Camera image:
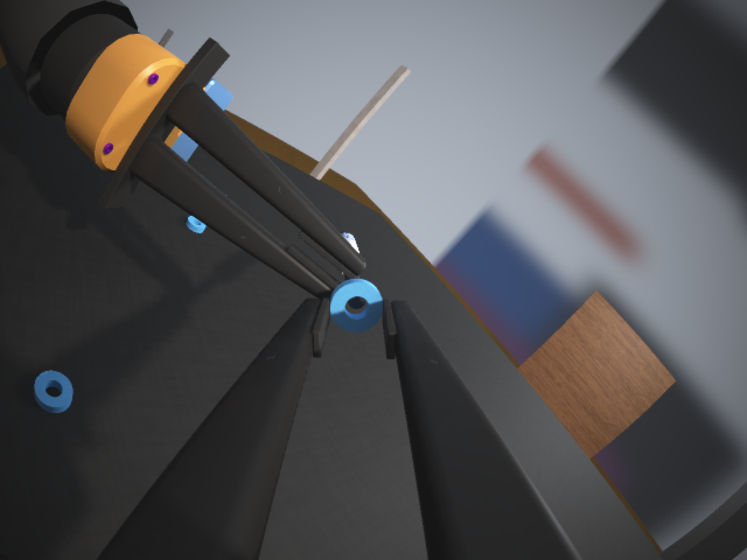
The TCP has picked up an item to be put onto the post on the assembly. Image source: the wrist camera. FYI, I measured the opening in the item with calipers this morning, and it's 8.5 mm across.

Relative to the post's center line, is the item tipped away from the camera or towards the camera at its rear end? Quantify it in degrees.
0°
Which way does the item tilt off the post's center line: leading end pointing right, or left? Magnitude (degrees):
2° left
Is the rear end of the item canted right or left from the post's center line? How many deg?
2° right
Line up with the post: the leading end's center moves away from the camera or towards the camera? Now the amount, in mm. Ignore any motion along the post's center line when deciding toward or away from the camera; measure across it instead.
1 mm away
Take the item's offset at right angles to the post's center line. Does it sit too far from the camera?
No.
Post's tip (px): [356, 301]
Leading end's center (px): [355, 303]
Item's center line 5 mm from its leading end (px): [357, 307]
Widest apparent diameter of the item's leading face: 51 px
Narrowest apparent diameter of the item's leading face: 48 px
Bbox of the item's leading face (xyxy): [329, 278, 380, 326]
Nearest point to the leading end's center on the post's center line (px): [357, 306]
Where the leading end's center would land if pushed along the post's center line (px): [354, 298]
